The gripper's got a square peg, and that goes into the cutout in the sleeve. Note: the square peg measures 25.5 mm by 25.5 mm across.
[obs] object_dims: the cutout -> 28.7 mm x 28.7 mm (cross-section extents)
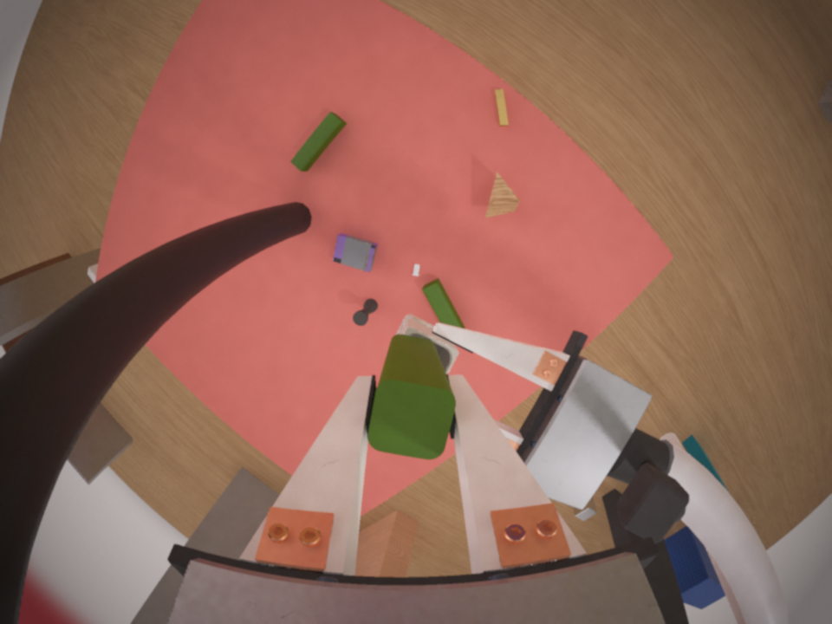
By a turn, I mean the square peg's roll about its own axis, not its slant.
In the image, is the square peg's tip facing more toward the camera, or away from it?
away
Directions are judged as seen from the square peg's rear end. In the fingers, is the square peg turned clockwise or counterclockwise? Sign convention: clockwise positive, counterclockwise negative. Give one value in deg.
11.9
